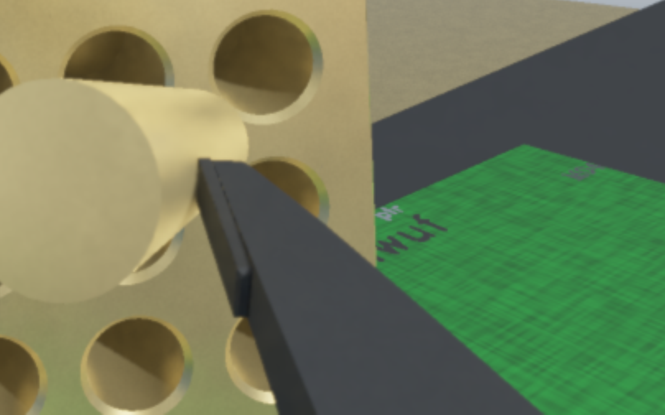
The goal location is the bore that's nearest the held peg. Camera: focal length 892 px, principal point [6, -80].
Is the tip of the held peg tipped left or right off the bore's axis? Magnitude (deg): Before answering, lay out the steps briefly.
Tip at [194, 142]
50 mm back along its center line: [150, 156]
If it were straight, that would be at [288, 262]
The difference has a component of 127.8 px left
At about 6.42 px/mm, that's 127.8 / 6.42 = 19.9 mm
Its tail end leans asin(19.9 / 50) = 23° that way, so its tip points right
Final answer: Right, 23°

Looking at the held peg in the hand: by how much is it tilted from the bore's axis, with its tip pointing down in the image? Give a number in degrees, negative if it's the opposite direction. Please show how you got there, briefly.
Tip at [194, 142]
50 mm back along its center line: [150, 156]
If it were straight, that would be at [288, 262]
The difference has a component of 91.4 px up in the image
At about 6.27 px/mm, that's 91.4 / 6.27 = 14.6 mm
Its tail end leans asin(14.6 / 50) = 17° that way, so its tip points down in the image
Final answer: 17

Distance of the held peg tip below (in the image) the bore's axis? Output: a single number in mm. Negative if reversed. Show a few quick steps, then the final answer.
Tip at [194, 142], bore at [115, 83]
Gap along the axis ≈ 27.5 mm
Pushed straight in, it lands at [161, 100]
Its miss has a component of 18.0 px down in the image
Scale that way ≈ 4.11 px/mm
Offset = 18.0 / 4.11 = 4.4 mm
Final answer: 4.4
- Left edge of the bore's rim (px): [64, 84]
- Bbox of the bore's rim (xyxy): [64, 32, 167, 134]
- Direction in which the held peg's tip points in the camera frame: [0.33, 0.19, 0.93]
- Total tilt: 30°
